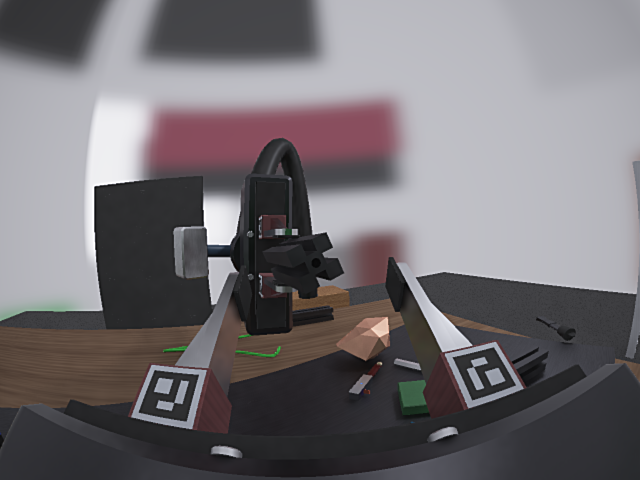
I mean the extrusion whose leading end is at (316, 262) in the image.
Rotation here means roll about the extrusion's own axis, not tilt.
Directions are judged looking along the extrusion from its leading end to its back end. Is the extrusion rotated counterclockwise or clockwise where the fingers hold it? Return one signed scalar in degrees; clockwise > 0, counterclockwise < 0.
-25

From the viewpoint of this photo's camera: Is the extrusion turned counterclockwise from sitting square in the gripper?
yes

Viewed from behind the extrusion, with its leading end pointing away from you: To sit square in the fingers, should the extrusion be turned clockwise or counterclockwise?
counterclockwise
